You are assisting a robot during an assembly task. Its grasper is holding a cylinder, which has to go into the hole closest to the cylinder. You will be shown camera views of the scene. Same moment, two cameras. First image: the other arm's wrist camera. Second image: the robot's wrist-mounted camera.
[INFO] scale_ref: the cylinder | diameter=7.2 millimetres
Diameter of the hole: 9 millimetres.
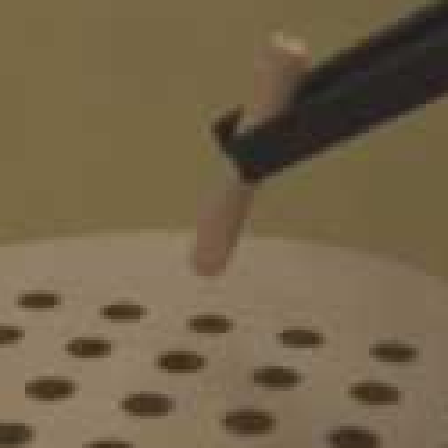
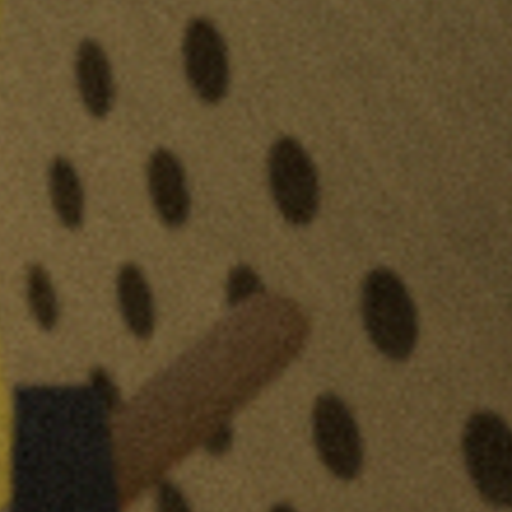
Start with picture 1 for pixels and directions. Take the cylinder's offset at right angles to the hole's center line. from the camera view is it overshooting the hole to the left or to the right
to the left
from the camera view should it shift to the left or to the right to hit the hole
to the right
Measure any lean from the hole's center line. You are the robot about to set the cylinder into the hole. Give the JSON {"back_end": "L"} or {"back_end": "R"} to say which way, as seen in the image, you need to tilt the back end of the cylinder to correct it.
{"back_end": "L"}
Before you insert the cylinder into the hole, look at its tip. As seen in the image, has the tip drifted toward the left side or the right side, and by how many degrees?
The left side, 17 degrees
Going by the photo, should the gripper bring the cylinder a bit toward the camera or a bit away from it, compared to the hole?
A bit toward the camera, 2.5 mm.
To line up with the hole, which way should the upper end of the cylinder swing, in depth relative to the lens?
Away from the lens
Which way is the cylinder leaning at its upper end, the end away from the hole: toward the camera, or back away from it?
Toward the camera
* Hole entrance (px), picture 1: (210, 324)
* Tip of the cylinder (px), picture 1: (203, 273)
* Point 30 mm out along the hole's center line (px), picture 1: (211, 173)
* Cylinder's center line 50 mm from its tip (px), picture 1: (288, 50)
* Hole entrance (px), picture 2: (388, 314)
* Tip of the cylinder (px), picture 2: (294, 307)
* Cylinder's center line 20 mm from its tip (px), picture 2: (142, 440)
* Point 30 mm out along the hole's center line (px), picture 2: (98, 393)
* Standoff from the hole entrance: 9.4 mm
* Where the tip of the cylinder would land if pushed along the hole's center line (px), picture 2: (383, 284)
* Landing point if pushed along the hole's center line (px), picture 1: (202, 319)
